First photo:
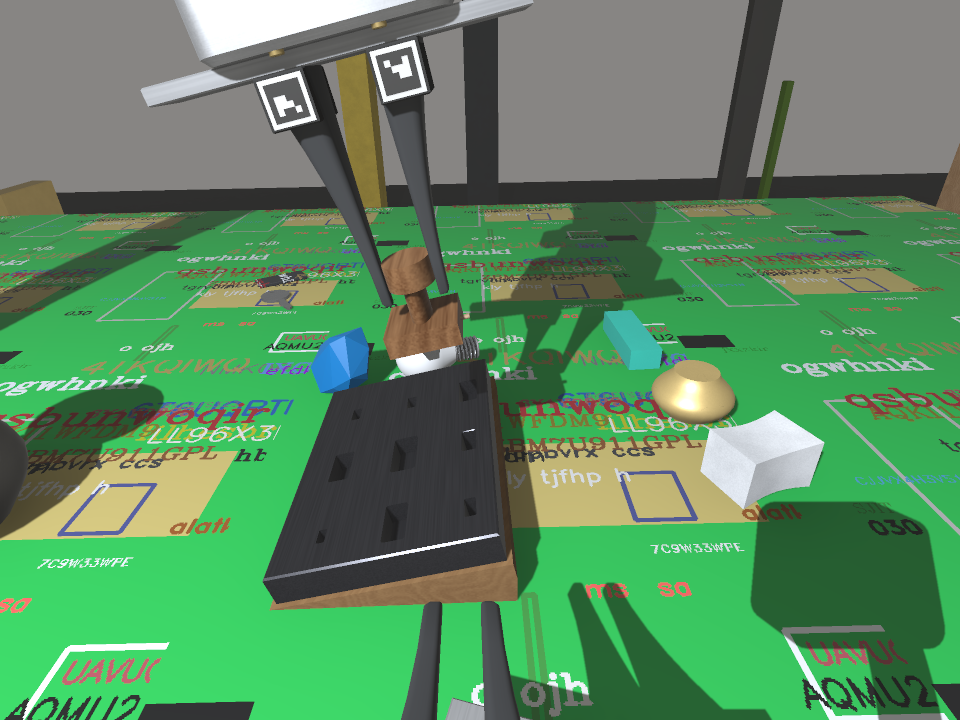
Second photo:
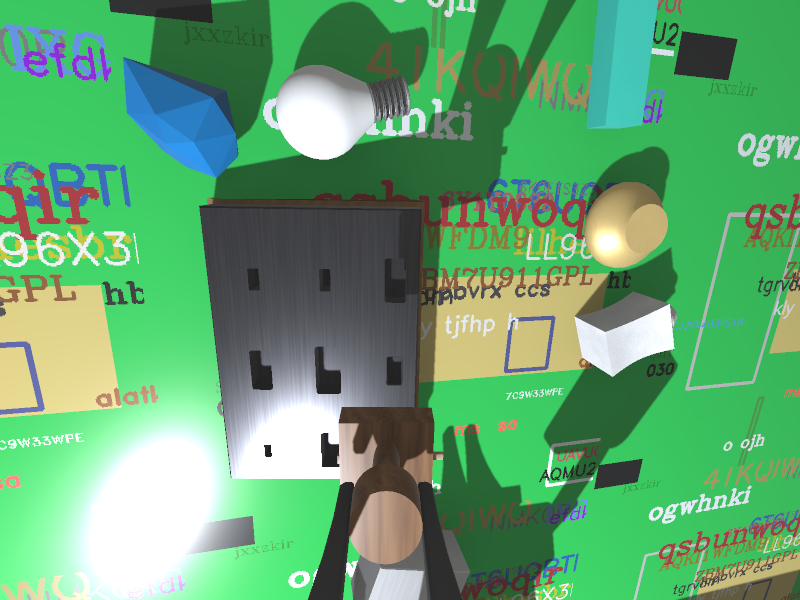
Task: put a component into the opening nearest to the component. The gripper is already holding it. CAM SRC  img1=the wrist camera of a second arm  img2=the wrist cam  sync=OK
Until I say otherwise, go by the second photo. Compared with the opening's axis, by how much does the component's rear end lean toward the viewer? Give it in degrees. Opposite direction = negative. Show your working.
Leading end at (386, 431)
30 mm back along its center line: (386, 486)
If it were straight, that would be at (385, 486)
The difference has a component of 0.0 px away from the viewer
At about 2.65 px/mm, that's 0.0 / 2.65 = 0.0 mm
Its rear end leans asin(0.0 / 30) = 0° that way
Final answer: 0
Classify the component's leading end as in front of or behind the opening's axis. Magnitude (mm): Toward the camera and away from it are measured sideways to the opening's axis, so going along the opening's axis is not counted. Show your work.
The second photo: leading end at (386, 431), opening at (394, 371)
The first photo: leading end at (434, 354), opening at (468, 439)
Let g be the gap along the axis, d the offset away from the second photo's camera, and s the offset to the right in the second photo
s ≈ -3.4 mm
In the second photo it looks 22.6 mm out along the axis: 0.44 g + 0.9 d + 0.02 s = 22.6
In the first photo it looks 41.1 mm out along the axis: 0.81 g - 0.58 d - 0.09 s = 41.1
Solving: g = 50.7 mm, d = 0.4 mm
Final answer: Behind, 0.4 mm
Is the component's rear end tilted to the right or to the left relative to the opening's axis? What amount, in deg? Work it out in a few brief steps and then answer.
Leading end at (386, 431)
30 mm back along its center line: (386, 486)
If it were straight, that would be at (385, 486)
The difference has a component of 0.5 px to the right
At about 3.18 px/mm, that's 0.5 / 3.18 = 0.2 mm
Its rear end leans asin(0.2 / 30) = 0° that way
Final answer: 0°
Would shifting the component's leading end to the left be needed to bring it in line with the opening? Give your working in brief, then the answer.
Leading end at (386, 431), opening at (394, 371)
Gap along the axis ≈ 50.8 mm
Pushed straight in, it lands at (387, 372)
Its miss has a component of 6.8 px to the left
Scale that way ≈ 2.0 px/mm
Offset = 6.8 / 2.0 = 3.4 mm
Final answer: No
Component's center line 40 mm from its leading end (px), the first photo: (409, 271)
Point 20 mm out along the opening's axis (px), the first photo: (458, 407)
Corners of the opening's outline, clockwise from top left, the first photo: (461, 432), (475, 429), (476, 447), (461, 450)
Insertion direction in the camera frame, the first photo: [0.23, 0.85, 0.48]
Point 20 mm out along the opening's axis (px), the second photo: (394, 390)
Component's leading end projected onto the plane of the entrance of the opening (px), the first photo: (462, 441)
